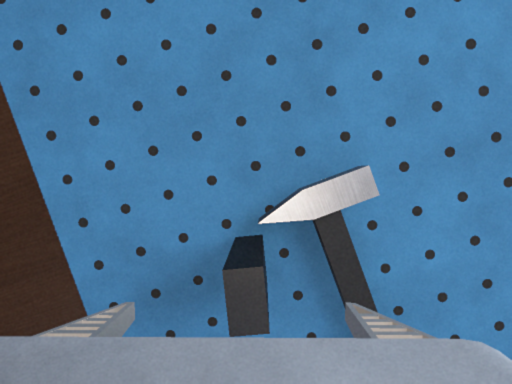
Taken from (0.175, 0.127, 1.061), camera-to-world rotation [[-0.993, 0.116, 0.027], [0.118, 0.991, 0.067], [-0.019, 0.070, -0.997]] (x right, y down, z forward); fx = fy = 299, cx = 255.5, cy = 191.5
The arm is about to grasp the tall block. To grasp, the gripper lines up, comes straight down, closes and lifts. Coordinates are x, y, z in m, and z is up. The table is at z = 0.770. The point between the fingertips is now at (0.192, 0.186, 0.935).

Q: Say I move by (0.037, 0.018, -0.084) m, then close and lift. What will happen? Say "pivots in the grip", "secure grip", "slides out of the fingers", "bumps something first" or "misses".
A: bumps something first
